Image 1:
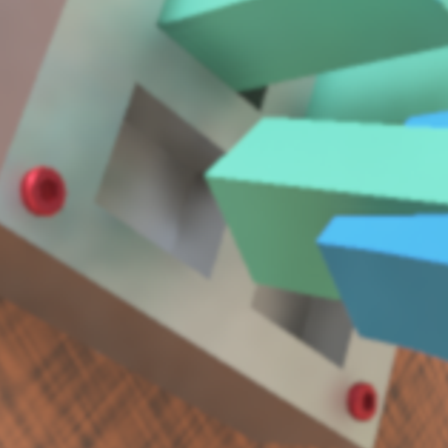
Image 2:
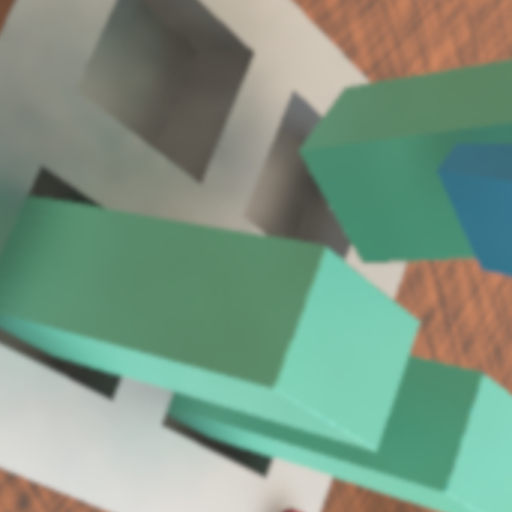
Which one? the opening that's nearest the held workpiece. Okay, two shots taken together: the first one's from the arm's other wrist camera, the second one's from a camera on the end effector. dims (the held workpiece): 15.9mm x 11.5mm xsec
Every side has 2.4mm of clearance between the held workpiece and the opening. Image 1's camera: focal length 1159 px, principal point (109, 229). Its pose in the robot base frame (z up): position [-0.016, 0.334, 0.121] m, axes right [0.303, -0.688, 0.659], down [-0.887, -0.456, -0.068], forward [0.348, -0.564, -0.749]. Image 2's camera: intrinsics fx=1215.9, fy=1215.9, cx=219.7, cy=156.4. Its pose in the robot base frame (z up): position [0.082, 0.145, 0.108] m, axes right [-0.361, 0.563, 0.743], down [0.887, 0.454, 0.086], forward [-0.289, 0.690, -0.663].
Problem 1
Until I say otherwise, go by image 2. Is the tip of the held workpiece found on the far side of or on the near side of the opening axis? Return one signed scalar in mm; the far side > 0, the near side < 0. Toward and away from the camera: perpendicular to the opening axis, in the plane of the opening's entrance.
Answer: -5

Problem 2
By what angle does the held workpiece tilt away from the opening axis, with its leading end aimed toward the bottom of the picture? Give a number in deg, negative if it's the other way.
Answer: 11

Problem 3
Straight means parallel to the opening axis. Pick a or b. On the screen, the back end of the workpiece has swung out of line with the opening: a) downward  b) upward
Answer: b

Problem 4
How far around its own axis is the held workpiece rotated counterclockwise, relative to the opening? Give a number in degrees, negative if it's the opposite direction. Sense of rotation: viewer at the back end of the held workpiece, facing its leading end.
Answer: -25

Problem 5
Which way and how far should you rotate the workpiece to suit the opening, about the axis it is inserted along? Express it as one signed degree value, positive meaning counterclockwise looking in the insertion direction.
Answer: +25°

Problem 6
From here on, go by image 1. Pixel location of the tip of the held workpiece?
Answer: (257, 200)

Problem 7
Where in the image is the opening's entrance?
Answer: (173, 183)

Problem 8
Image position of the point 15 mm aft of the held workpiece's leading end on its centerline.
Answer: (361, 214)

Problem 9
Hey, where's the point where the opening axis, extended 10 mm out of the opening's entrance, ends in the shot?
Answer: (234, 174)

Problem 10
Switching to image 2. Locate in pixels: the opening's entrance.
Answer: (315, 191)

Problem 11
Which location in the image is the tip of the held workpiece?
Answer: (352, 175)

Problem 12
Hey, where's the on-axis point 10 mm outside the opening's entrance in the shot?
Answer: (385, 200)

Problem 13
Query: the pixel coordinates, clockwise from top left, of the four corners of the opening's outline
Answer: (293, 88), (378, 169), (335, 287), (242, 216)

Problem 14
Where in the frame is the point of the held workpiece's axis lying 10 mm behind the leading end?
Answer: (430, 166)

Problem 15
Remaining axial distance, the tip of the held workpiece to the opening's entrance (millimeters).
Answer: 9 mm

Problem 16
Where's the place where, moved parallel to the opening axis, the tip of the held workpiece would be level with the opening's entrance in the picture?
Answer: (290, 168)

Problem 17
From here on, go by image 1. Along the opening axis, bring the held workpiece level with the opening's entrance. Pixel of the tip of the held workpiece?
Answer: (204, 207)
